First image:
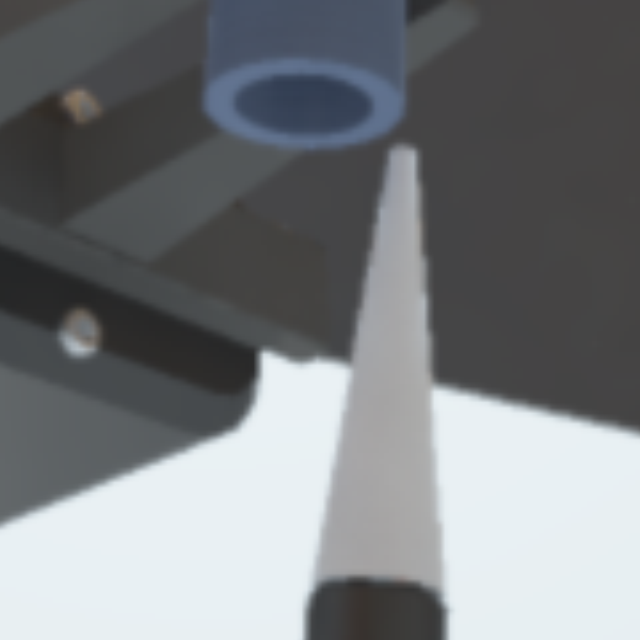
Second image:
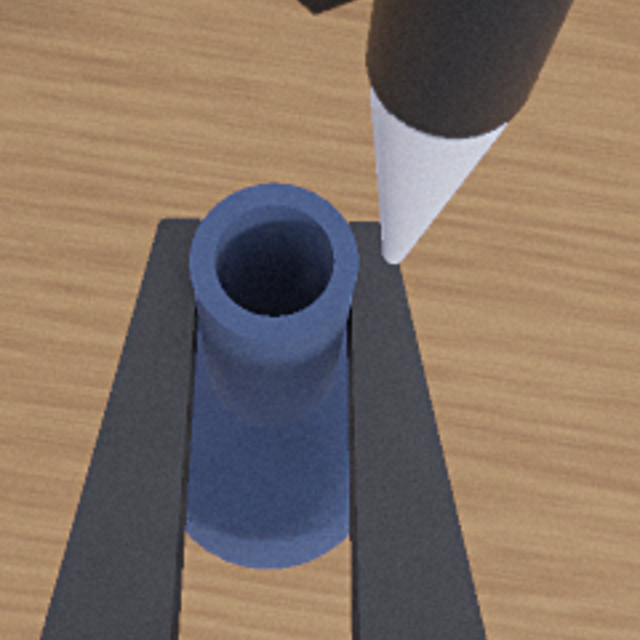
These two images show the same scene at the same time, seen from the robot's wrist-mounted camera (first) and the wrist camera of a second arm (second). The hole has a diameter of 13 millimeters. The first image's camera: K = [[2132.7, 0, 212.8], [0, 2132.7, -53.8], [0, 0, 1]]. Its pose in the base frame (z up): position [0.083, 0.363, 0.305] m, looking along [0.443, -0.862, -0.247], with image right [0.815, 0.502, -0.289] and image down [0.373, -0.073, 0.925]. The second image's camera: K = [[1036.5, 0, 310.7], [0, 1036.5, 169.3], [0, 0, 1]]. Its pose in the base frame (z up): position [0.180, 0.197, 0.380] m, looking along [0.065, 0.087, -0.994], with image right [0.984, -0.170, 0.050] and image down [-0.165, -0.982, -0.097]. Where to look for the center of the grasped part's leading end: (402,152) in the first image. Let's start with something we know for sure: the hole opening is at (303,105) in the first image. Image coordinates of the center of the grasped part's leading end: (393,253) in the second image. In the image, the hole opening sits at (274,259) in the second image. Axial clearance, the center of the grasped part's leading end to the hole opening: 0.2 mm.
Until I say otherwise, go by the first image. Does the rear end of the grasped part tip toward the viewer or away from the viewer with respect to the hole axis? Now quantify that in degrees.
away, 0.8°
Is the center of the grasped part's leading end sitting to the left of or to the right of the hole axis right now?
right
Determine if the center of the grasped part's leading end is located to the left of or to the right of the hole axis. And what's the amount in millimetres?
right, 9 mm
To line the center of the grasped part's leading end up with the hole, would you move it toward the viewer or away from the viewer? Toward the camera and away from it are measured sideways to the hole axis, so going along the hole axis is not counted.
toward
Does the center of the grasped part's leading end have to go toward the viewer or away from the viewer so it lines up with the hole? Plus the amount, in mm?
toward, 9 mm
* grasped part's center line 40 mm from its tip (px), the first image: (378,578)
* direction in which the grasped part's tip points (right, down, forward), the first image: [0.09, -0.87, 0.49]
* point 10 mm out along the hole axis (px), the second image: (275,223)
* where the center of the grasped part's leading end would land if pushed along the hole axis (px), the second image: (393,254)
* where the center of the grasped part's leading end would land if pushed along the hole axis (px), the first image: (402,150)
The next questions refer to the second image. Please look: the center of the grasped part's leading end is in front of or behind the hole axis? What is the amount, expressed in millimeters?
behind, 3 mm
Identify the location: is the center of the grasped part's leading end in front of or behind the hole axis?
behind
